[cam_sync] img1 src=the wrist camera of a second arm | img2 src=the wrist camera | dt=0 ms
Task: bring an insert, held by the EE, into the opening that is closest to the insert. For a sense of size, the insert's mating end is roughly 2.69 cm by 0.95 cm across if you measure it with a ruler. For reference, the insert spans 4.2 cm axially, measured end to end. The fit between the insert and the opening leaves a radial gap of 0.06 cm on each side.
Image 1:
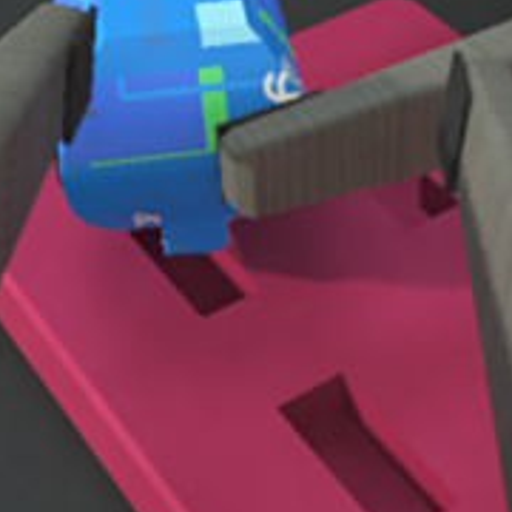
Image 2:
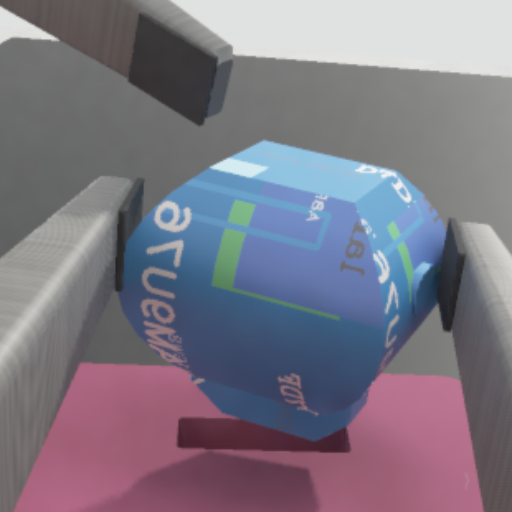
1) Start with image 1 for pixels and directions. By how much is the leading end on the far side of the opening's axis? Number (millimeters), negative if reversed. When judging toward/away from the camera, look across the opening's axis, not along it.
2.5
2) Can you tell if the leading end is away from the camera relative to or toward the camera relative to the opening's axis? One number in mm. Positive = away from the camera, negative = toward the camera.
2.5
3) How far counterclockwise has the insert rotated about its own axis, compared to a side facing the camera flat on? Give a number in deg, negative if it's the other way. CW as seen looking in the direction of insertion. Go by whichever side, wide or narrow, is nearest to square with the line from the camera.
2
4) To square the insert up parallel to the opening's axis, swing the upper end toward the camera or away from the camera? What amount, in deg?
Toward, 3°
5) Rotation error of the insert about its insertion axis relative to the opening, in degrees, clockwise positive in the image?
+25
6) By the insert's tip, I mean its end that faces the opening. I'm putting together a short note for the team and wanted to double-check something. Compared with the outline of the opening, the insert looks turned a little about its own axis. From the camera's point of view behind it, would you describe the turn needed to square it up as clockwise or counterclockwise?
Counterclockwise
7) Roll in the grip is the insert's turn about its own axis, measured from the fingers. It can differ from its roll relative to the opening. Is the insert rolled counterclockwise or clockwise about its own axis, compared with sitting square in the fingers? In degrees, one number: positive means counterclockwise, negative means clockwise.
-20
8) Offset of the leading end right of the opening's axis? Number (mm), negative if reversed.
1.4
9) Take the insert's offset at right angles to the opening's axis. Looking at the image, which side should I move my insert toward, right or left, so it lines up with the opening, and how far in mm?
Left, 1.4 mm
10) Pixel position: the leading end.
[191, 220]
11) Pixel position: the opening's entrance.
[185, 251]
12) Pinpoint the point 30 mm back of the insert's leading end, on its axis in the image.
[175, 60]
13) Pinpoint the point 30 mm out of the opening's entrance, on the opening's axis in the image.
[169, 102]
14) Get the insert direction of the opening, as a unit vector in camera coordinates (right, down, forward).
[0.01, 0.72, 0.69]
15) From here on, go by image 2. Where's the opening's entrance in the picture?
[263, 434]
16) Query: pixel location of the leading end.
[274, 419]
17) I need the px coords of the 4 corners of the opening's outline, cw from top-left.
[178, 416], [345, 422], [351, 453], [175, 448]
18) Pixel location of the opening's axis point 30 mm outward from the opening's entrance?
[273, 262]
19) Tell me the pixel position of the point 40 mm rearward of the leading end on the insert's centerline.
[304, 180]
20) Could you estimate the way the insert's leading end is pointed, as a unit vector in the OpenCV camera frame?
[-0.13, 0.89, 0.43]
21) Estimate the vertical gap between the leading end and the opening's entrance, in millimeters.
4.2 mm
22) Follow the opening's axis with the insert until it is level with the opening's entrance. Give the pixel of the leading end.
[273, 442]
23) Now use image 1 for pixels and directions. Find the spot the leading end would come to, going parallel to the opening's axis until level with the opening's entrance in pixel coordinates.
[193, 239]
